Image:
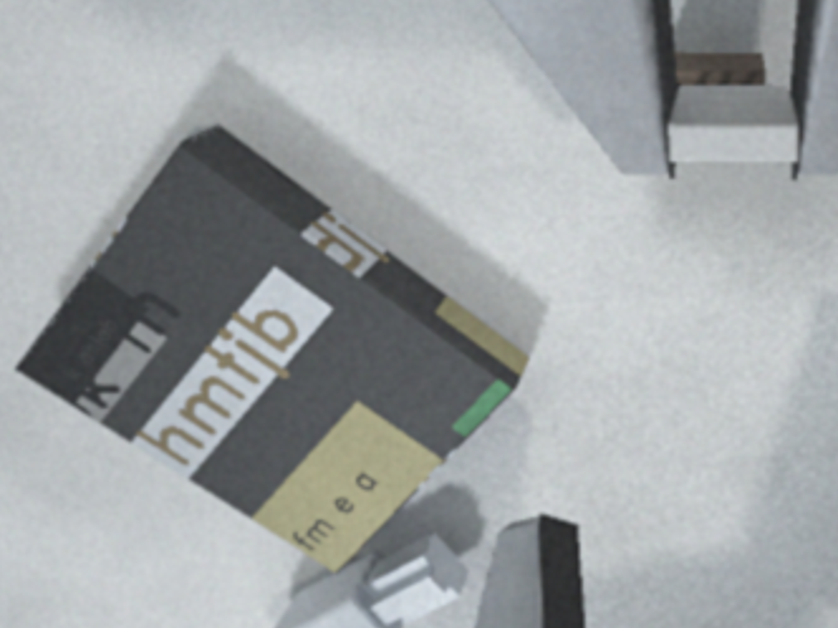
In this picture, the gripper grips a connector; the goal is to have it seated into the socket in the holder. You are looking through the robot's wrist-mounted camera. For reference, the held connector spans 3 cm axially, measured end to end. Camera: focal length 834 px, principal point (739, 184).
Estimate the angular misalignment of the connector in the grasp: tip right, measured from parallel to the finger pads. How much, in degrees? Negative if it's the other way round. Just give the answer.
0
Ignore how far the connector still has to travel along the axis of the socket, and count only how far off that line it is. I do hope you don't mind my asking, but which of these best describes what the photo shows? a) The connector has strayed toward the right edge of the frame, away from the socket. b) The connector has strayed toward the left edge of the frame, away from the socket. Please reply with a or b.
a
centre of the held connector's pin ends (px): (733, 87)
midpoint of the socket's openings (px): (711, 88)
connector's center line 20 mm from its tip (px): (733, 121)
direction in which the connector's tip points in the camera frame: [-0.01, -0.33, 0.95]
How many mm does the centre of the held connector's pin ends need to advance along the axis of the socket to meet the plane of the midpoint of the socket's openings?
Unclear from nearly end-on: about 0 to 9 mm. A side view would help.
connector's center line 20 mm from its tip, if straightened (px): (733, 121)
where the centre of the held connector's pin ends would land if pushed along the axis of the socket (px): (733, 87)
